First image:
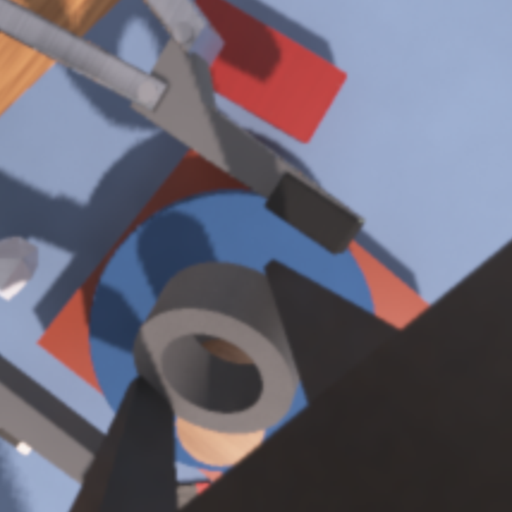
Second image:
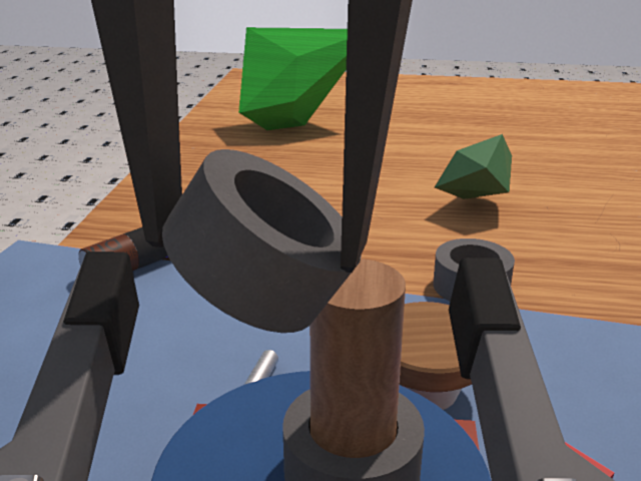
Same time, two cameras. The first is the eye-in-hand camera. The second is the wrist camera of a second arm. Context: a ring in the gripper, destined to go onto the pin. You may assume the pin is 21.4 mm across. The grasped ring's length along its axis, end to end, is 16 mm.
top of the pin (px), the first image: (220, 424)
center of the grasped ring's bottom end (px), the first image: (234, 325)
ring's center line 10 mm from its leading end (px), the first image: (220, 355)
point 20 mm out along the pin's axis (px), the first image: (220, 454)
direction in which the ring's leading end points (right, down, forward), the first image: [0.35, -0.65, 0.68]
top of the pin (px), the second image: (357, 282)
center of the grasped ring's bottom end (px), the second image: (242, 268)
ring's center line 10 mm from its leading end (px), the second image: (268, 231)
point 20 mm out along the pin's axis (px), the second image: (359, 200)
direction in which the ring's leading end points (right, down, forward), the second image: [-0.55, 0.74, 0.39]
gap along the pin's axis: 10.9 mm
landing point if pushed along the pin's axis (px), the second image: (244, 314)
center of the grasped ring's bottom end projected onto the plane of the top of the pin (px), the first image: (233, 315)
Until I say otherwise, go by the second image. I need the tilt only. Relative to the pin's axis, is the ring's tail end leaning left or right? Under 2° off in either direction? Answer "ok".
right
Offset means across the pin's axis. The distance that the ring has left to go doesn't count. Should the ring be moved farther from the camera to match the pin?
Yes
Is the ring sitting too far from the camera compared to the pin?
No
